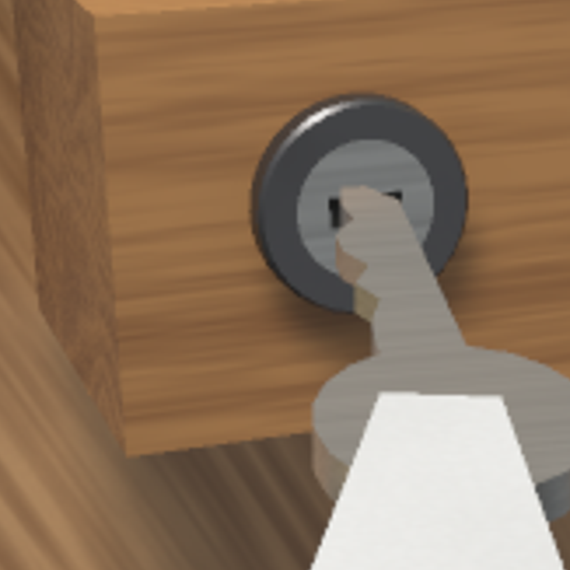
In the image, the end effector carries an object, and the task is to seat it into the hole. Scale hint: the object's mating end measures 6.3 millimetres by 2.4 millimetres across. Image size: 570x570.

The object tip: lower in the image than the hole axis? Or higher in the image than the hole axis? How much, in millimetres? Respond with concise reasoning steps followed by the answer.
Leading end at (352,200), hole at (366,209)
Gap along the axis ≈ 10.1 mm
Pushed straight in, it lands at (317,171)
Its miss has a component of 43.0 px toward the top of the picture
Scale that way ≈ 11.43 px/mm
Offset = 43.0 / 11.43 = 3.8 mm
So: higher, 3.8 mm
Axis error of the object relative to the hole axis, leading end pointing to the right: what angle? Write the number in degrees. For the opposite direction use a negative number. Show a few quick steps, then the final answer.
Leading end at (352,200)
30 mm back along its center line: (432,388)
If it were straight, that would be at (482,307)
The difference has a component of 46.4 px to the left
At about 13.75 px/mm, that's 46.4 / 13.75 = 3.4 mm
Its tail end leans asin(3.4 / 30) = 7° that way, so its leading end points to the right
So: +7
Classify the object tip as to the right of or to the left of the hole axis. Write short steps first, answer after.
Leading end at (352,200), hole at (366,209)
Gap along the axis ≈ 10.1 mm
Pushed straight in, it lands at (317,171)
Its miss has a component of 47.9 px to the left
Scale that way ≈ 11.3 px/mm
Offset = 47.9 / 11.3 = 4.2 mm
So: left
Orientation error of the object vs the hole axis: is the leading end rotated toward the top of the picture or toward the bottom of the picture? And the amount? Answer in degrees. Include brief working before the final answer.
Leading end at (352,200)
30 mm back along its center line: (432,388)
If it were straight, that would be at (482,307)
The difference has a component of 78.3 px toward the bottom of the picture
At about 13.74 px/mm, that's 78.3 / 13.74 = 5.7 mm
Its tail end leans asin(5.7 / 30) = 11° that way, so its leading end points toward the top of the picture
So: up, 11°
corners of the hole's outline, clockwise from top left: (328,198), (402,190), (402,221), (330,229)
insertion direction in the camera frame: [-0.34, -0.34, 0.88]
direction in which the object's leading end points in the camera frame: [-0.23, -0.52, 0.82]
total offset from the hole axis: 5.7 mm
